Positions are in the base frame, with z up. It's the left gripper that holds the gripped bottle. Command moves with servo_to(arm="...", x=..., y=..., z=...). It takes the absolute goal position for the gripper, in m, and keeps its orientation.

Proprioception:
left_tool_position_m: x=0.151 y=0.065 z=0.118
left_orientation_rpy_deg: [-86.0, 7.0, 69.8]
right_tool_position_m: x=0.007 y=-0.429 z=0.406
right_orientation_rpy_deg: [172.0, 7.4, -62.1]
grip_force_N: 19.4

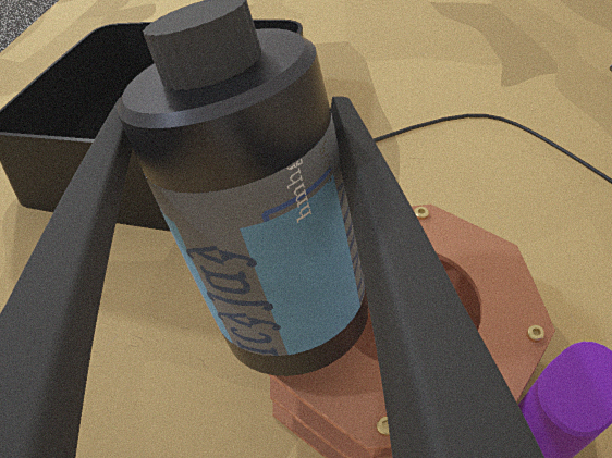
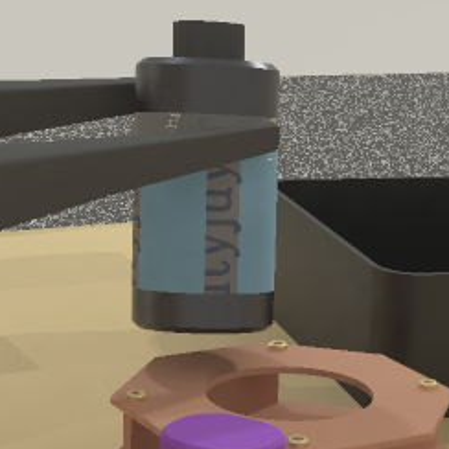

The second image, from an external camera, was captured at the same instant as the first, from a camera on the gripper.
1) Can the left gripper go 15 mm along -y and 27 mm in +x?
servo_to(arm="left", x=0.178, y=0.050, z=0.118)
